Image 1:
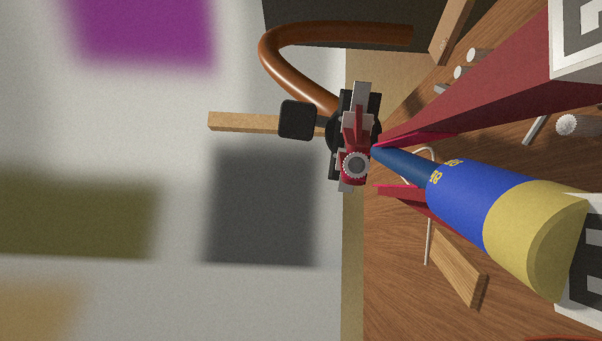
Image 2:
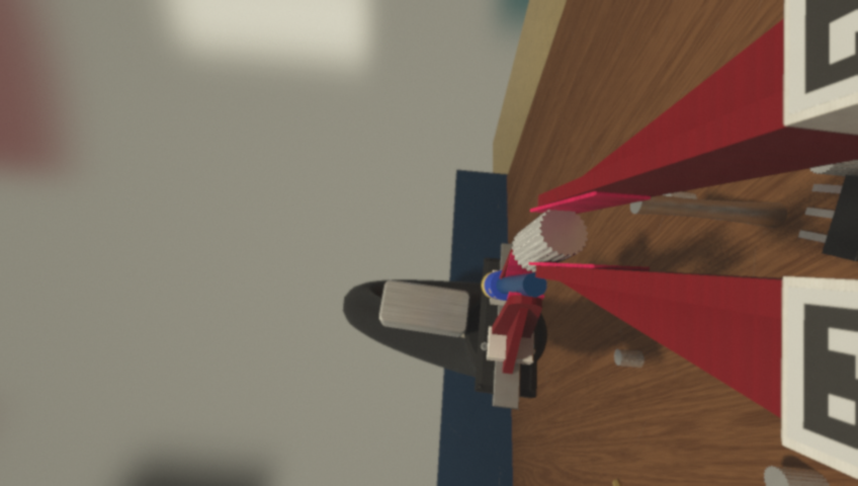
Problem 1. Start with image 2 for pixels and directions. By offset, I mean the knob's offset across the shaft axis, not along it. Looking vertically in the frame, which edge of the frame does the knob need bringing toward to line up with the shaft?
The bottom edge
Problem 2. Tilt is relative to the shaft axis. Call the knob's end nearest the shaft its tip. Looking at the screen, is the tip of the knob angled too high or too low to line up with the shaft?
Too low
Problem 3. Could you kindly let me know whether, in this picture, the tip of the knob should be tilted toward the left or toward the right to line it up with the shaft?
The tip should be tilted toward the right.
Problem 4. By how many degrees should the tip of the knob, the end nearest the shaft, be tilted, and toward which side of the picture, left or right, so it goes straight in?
11° to the right
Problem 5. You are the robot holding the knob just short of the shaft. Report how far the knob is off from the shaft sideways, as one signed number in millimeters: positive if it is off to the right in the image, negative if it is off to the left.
-4.8 mm
